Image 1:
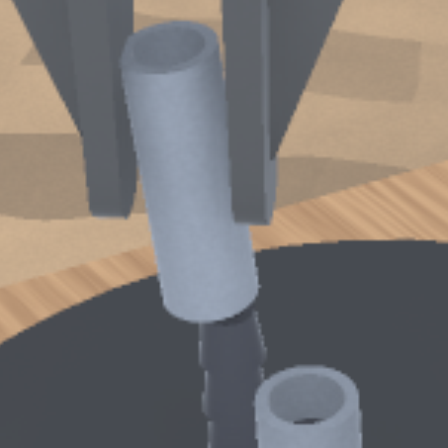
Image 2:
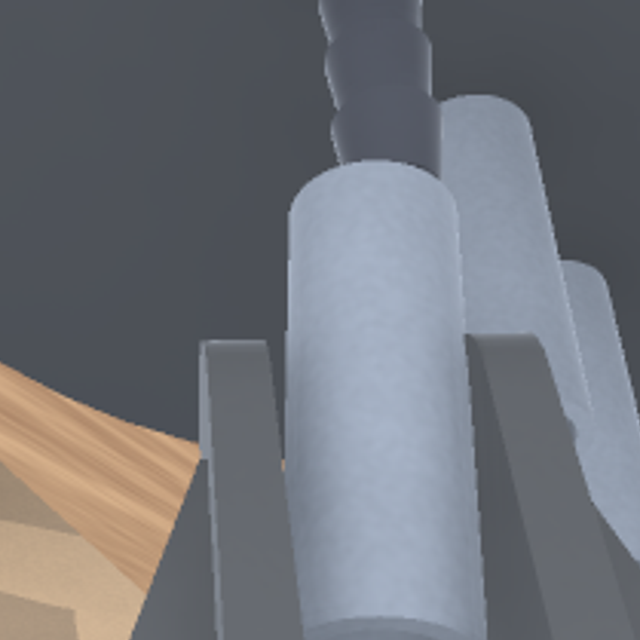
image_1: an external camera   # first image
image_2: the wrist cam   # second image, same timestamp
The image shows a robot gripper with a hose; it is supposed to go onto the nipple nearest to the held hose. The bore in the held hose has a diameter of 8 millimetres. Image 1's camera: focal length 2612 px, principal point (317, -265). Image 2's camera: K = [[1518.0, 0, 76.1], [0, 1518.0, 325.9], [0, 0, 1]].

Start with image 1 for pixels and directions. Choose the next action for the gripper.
Swing the hose's tail end 4° to the right, pivoting on its leading end. Shift the hose 1.7 mm to the right. Then push it straight on.
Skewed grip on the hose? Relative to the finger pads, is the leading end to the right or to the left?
Right
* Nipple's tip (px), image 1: (228, 309)
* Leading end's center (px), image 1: (211, 294)
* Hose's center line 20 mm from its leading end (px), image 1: (184, 141)
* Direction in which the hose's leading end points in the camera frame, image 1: [0.13, 0.91, 0.41]
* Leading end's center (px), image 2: (372, 215)
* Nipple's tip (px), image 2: (396, 194)
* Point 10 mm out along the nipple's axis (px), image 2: (411, 312)
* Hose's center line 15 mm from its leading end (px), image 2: (376, 403)
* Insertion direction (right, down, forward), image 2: [0.03, -0.78, 0.63]
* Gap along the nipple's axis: 2.0 mm
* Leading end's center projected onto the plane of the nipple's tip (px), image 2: (369, 193)
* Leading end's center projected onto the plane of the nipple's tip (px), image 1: (212, 308)
